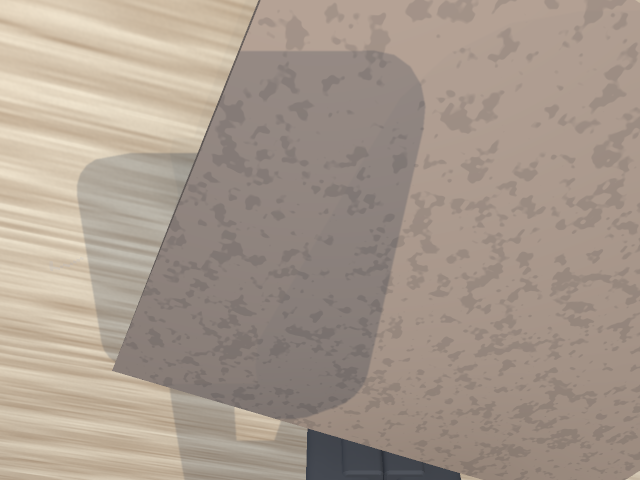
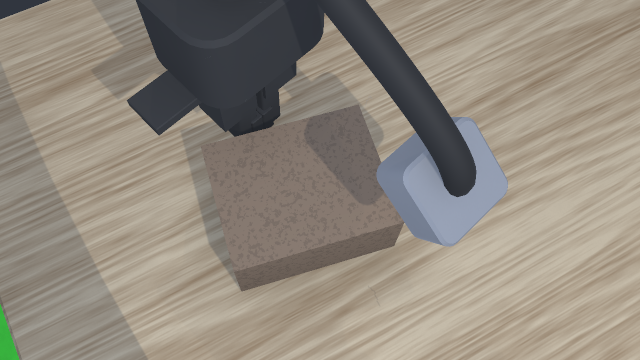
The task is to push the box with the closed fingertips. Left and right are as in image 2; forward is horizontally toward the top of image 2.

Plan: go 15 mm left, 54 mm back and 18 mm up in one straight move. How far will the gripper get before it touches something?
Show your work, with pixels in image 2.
Path of the gripper's tip: (253, 121) to (218, 191)
Height above the table: 18 mm to 36 mm
After 7 mm, a finger hits the box at (240, 152).
Answer: About 7 mm
